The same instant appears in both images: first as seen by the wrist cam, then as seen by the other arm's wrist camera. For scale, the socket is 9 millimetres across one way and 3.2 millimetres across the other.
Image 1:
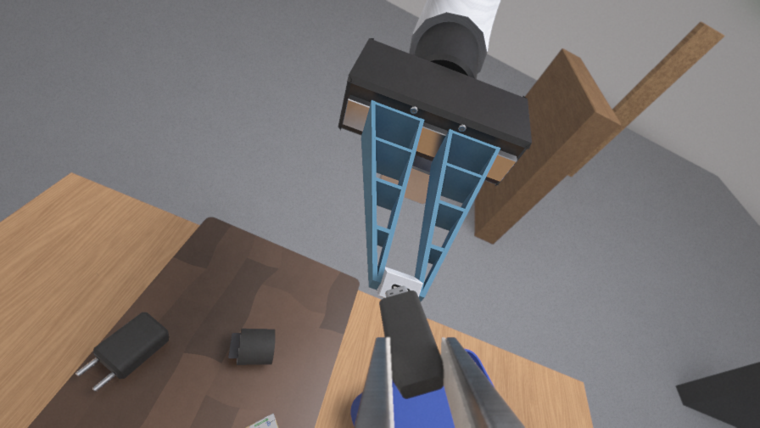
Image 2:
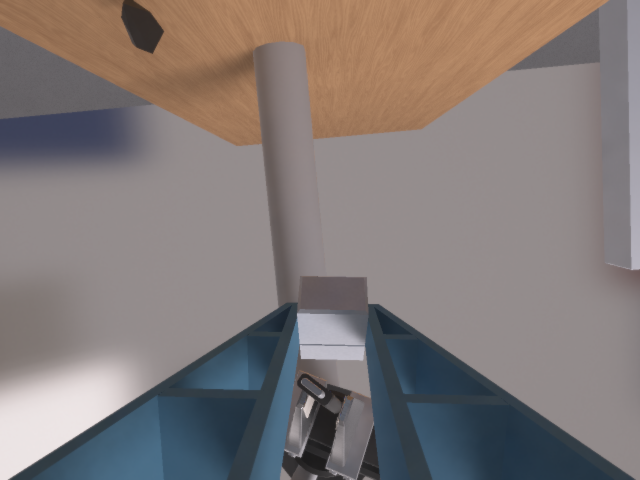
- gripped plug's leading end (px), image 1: (396, 290)
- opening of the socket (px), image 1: (400, 289)
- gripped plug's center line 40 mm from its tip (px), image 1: (416, 366)
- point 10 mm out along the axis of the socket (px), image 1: (404, 293)
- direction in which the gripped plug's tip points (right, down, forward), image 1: [-0.09, -0.28, 0.96]
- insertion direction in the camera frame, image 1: [-0.08, 0.05, 1.00]
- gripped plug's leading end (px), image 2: (311, 386)
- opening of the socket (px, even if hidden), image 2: (332, 341)
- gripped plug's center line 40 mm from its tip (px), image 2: (326, 399)
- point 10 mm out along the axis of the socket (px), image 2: (332, 358)
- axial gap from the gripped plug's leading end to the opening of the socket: 25.7 mm
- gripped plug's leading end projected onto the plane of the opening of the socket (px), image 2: (309, 347)
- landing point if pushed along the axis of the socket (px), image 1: (388, 280)

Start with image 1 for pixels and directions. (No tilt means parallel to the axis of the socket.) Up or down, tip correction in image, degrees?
Down 19.1°

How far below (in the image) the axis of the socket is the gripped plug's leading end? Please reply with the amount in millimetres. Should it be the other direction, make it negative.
-4.1

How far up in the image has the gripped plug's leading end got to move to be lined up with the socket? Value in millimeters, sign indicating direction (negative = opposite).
-4.1

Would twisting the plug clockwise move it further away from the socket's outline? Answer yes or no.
No

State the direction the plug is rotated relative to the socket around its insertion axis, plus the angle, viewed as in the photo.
counterclockwise, 35.9°

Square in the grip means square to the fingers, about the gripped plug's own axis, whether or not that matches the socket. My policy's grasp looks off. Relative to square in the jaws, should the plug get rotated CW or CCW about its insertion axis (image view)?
CW

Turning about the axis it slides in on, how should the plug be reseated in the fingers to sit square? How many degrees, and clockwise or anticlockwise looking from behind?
15.3 degrees clockwise

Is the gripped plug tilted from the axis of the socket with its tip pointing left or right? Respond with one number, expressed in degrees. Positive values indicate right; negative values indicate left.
-0.5

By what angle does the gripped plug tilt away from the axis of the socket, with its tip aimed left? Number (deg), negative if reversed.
0.5

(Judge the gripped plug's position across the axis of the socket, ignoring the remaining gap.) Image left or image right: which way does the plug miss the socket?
Image left

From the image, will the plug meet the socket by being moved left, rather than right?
No

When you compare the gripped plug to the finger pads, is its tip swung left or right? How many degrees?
left, 5.0°

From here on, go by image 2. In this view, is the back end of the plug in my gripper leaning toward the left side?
No

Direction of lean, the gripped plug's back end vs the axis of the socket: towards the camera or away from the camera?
away

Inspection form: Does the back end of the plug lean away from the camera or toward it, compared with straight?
The back end leans 17.6° away from the camera.
